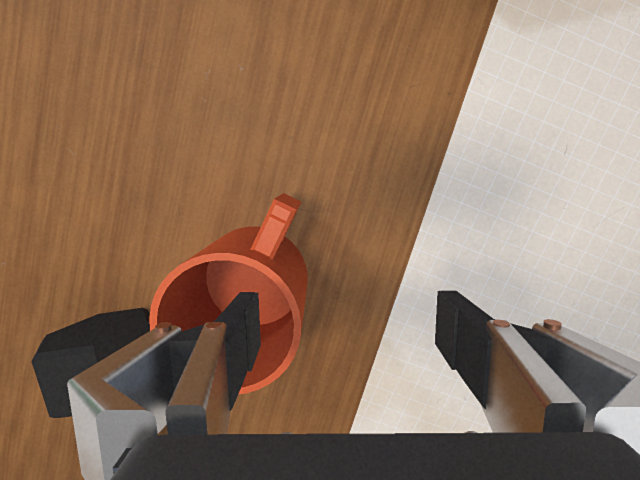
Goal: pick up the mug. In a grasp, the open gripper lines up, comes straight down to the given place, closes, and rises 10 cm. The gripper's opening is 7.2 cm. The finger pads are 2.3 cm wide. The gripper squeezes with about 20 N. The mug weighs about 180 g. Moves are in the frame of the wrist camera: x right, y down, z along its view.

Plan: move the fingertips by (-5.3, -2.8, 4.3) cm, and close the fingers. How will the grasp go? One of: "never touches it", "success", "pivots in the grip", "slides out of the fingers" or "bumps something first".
success

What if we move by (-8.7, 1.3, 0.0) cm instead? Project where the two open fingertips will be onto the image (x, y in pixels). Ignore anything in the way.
(47, 349) and (223, 348)

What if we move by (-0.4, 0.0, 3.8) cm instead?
(264, 302) and (404, 301)

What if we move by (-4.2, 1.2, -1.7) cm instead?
(137, 362) and (336, 360)

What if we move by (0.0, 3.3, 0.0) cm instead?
(259, 398) and (435, 397)

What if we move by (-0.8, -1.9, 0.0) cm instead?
(241, 273) and (417, 271)

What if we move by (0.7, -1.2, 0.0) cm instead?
(276, 290) and (452, 288)

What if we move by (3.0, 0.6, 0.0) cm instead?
(333, 332) and (509, 331)

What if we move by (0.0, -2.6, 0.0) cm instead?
(259, 255) and (435, 253)
